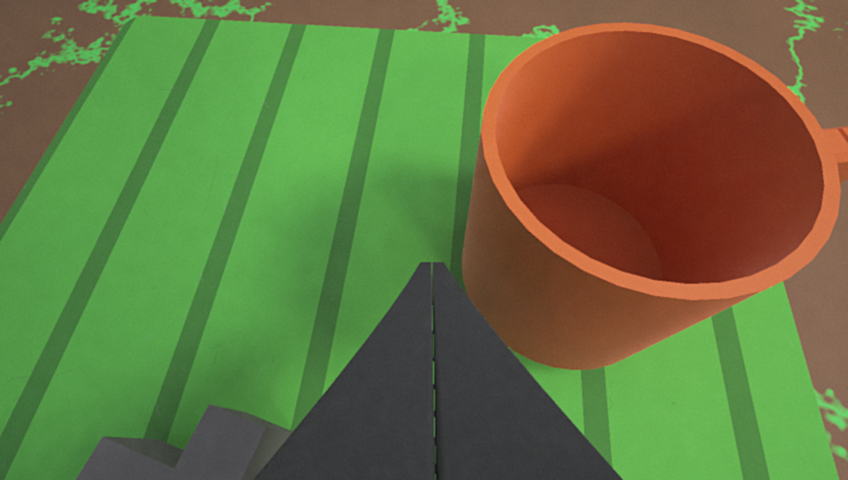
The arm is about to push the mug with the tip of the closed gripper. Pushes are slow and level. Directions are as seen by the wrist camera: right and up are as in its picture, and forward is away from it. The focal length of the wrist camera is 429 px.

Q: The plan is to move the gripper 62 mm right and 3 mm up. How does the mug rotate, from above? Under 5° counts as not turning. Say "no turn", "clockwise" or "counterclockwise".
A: counterclockwise

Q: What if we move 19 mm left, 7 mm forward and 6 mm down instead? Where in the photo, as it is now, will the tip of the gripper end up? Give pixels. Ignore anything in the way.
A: (363, 304)

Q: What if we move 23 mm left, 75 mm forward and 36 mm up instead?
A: (374, 183)

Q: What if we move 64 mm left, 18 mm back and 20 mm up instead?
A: (137, 201)

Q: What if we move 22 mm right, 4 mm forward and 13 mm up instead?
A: (515, 234)

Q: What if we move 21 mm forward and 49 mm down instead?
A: (430, 436)

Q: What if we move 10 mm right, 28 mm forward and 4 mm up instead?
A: (461, 263)

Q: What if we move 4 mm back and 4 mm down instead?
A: (432, 301)
